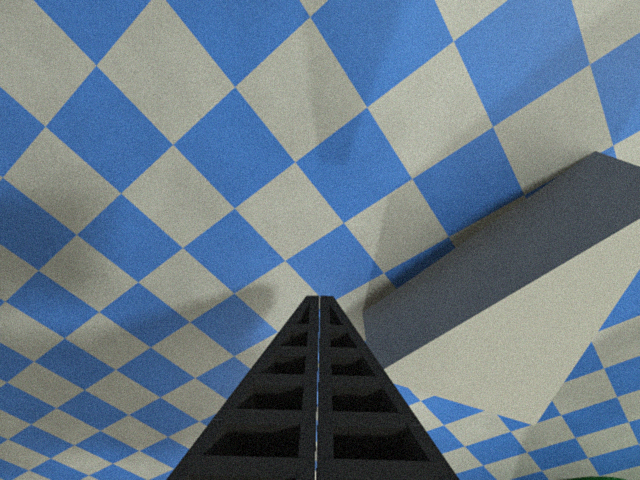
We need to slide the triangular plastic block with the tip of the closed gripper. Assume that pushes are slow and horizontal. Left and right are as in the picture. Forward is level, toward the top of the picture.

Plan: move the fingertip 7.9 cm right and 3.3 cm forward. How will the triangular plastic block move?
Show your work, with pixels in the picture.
The push goes from [319, 308] to [636, 212].
In the picture, it goes mostly right.
The center of mass is at [492, 316]. Projected to the push's height, it's at [505, 337].
The push's line passes above the center of mass.
Pushing right, above the center of mass, turns it clockwise.
Answer: It slides, and turns clockwise by about 10° (seen from above).
